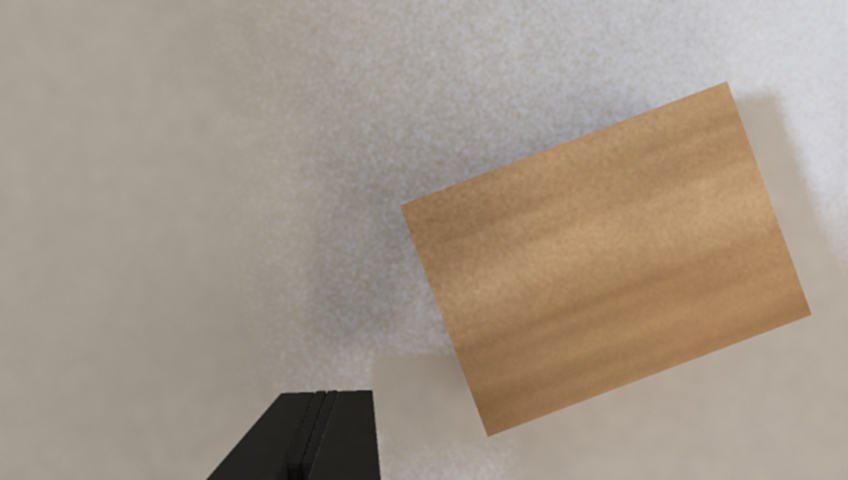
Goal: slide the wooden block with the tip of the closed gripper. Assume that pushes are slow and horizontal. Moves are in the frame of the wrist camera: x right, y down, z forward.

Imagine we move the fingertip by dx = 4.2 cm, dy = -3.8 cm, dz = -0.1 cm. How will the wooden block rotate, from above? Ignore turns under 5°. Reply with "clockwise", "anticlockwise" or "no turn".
clockwise

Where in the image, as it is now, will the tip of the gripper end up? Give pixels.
(546, 235)

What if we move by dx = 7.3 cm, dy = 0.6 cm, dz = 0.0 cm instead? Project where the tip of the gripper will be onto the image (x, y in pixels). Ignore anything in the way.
(702, 459)

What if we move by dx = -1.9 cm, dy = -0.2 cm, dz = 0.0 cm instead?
(234, 416)

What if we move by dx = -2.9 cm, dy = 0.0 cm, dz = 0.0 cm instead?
(179, 428)

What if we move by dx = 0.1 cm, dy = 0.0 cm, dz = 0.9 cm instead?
(344, 412)

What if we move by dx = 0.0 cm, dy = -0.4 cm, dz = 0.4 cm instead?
(334, 400)
